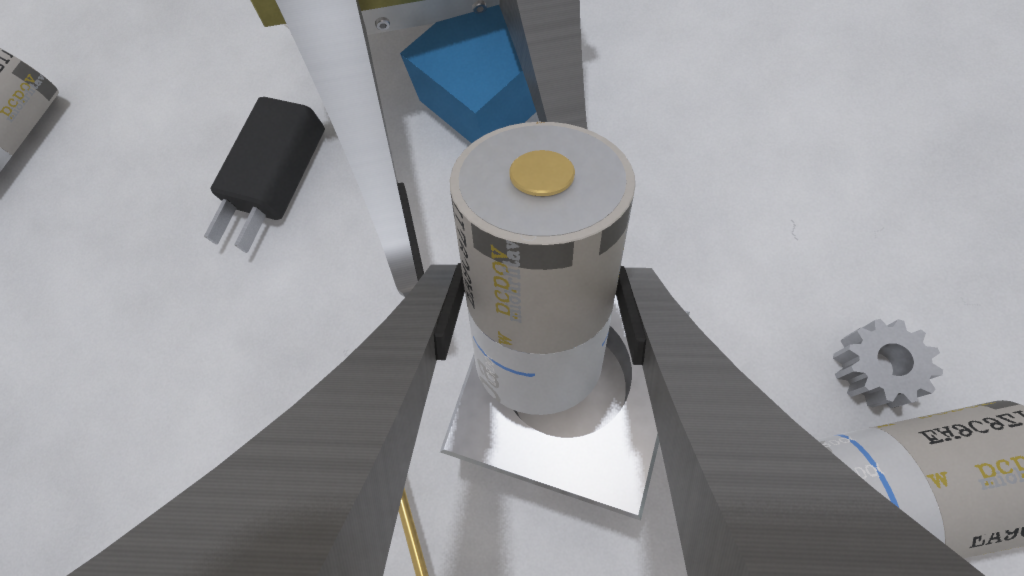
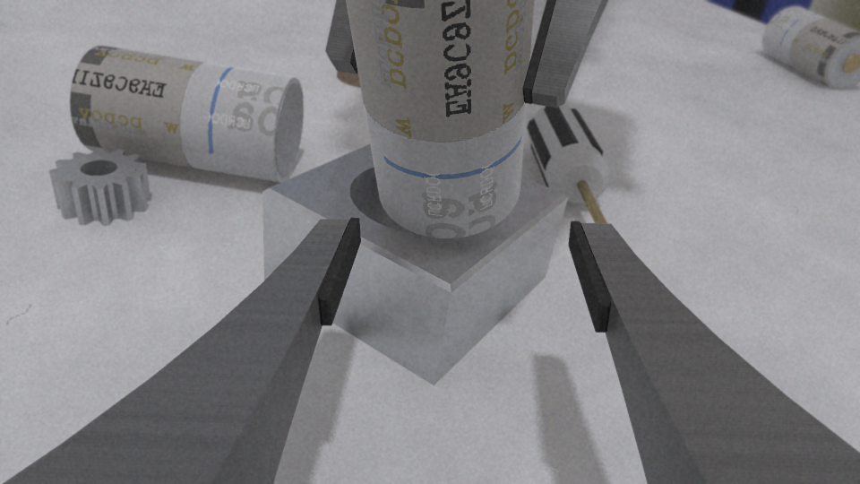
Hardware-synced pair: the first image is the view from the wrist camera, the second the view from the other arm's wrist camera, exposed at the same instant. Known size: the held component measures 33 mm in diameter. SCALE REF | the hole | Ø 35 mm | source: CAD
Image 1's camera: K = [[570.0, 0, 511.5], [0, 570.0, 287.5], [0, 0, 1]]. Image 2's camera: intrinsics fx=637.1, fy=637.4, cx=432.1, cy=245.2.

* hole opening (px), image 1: (565,371)
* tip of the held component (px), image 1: (538,357)
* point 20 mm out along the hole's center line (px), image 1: (563,354)
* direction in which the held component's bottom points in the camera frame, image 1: [0.03, 0.63, 0.78]
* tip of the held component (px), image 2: (449,185)
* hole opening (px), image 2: (421,195)
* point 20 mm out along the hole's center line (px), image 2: (432,119)
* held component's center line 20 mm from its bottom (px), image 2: (445,117)
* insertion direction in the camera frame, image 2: [-0.13, 0.82, 0.55]
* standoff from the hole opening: 6.0 mm
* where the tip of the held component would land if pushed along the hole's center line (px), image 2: (445,207)
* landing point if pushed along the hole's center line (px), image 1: (540,362)
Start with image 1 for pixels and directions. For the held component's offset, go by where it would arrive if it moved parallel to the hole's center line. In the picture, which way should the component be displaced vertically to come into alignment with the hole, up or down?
Down
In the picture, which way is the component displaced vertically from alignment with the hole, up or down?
Up
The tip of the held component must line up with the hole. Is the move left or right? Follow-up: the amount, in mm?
6.8 mm right
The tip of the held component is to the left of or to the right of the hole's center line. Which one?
left
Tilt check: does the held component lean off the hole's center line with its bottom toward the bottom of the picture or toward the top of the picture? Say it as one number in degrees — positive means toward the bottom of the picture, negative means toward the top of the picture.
19.0
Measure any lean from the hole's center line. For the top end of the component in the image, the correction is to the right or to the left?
left
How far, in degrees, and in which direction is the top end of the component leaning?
4.9° to the right
